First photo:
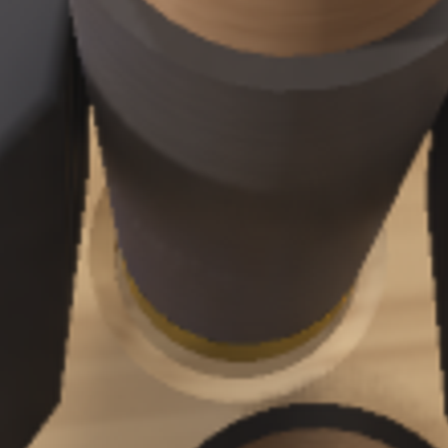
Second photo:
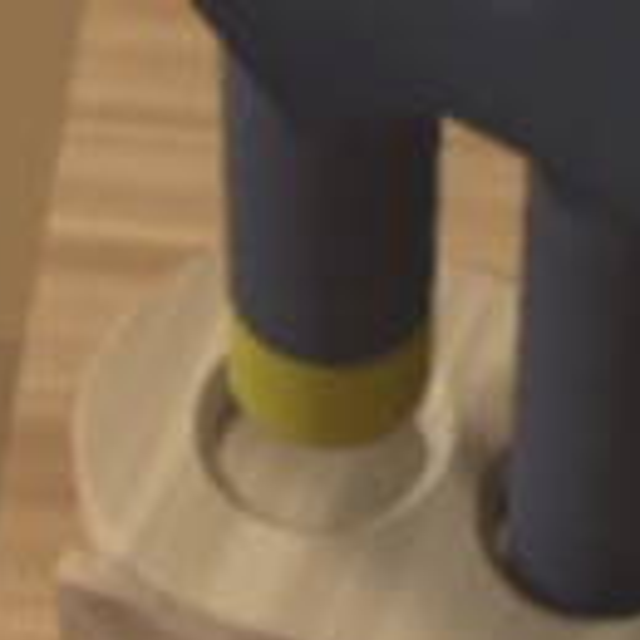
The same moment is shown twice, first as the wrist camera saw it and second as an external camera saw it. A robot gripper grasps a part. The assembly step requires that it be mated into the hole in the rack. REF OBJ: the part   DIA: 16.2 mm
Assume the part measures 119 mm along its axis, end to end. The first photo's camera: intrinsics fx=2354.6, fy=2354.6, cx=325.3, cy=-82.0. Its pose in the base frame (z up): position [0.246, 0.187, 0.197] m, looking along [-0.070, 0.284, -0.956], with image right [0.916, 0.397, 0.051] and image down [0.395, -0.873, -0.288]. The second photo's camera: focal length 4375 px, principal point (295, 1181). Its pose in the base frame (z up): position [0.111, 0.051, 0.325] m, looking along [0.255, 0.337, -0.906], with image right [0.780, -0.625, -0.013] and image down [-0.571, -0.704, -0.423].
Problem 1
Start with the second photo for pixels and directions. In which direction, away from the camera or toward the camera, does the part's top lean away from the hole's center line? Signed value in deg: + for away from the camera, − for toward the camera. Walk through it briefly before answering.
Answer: If it were straight, the part would be seen about 35° from end-on
It's seen about 35° from end-on
Its top leans 35 - 35 = 0°
Answer: 0
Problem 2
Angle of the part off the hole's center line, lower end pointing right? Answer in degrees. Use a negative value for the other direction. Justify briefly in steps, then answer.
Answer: Lower end at (331, 373)
20 mm back along its center line: (331, 215)
If it were straight, that would be at (329, 215)
The difference has a component of 1.6 px right
At about 13.33 px/mm, that's 1.6 / 13.33 = 0.1 mm
Its top leans asin(0.1 / 20) = 0° that way
Answer: 0
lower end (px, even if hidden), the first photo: (240, 242)
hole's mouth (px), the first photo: (238, 249)
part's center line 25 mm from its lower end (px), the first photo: (249, 177)
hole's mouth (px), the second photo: (324, 424)
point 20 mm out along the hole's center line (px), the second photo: (322, 273)
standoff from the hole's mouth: 7.4 mm
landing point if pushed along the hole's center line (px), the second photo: (331, 426)
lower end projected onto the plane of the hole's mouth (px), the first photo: (239, 259)
